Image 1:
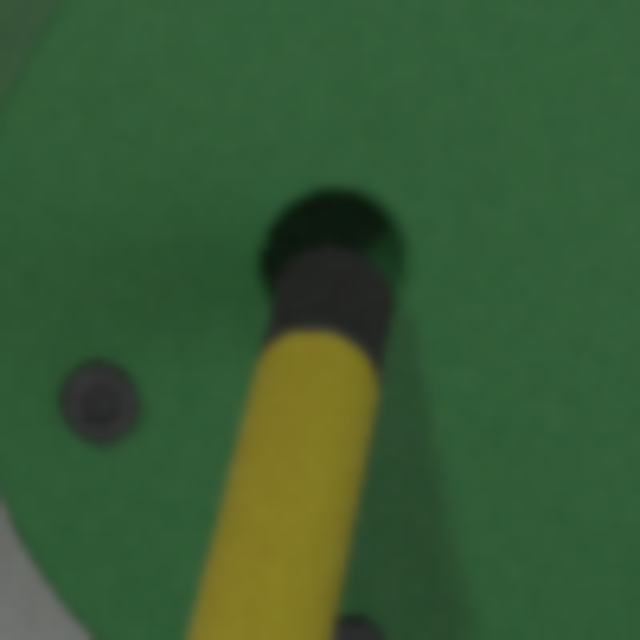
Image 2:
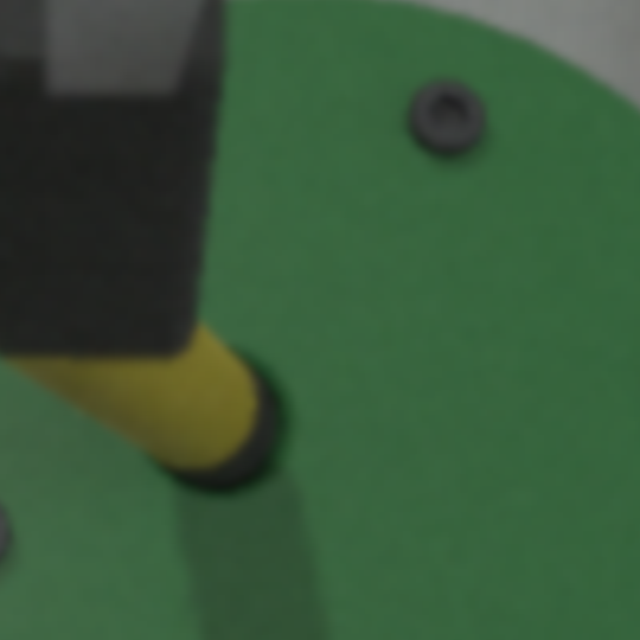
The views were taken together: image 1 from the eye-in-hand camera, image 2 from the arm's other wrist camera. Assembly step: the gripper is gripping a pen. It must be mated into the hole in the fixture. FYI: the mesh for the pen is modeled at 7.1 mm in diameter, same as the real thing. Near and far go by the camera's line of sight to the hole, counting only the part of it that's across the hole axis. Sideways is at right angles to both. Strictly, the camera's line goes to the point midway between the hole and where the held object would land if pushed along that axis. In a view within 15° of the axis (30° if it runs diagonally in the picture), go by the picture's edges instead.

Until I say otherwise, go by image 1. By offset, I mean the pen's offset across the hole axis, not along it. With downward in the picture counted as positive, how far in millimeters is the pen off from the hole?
+1.1 mm
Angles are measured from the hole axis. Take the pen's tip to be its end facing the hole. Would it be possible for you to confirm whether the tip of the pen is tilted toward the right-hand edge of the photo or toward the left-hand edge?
It is tilted toward the right-hand edge.
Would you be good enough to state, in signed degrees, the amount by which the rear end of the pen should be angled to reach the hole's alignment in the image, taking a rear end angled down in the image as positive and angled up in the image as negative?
-13°
